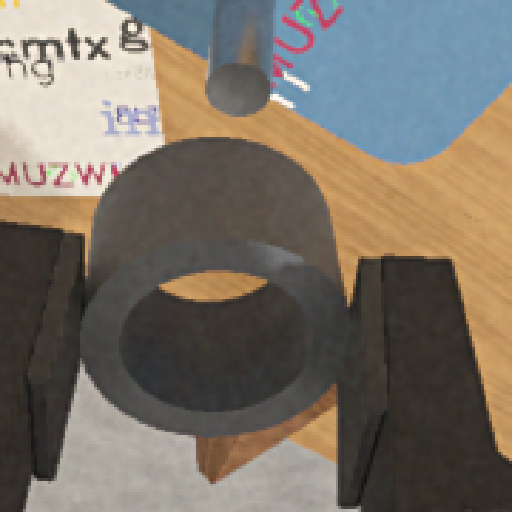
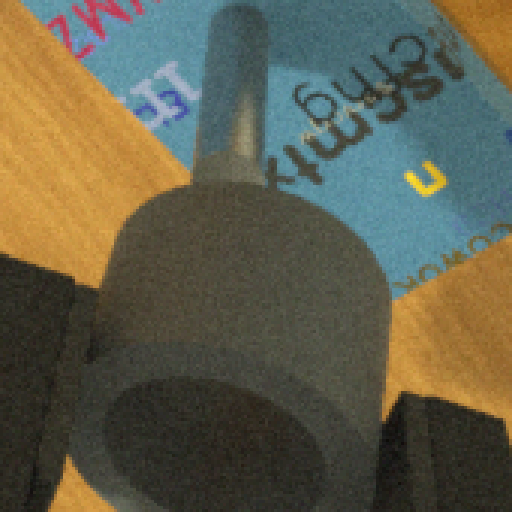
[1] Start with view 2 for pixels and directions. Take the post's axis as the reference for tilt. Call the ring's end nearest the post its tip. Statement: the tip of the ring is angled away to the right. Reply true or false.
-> true
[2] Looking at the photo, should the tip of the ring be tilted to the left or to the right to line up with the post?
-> To the left.
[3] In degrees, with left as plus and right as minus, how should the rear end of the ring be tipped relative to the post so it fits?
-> -7°
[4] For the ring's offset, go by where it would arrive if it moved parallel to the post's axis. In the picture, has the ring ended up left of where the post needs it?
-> No
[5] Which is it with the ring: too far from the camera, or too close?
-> Too close to the camera, 4.2 mm.
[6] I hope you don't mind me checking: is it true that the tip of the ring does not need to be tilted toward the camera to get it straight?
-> Yes
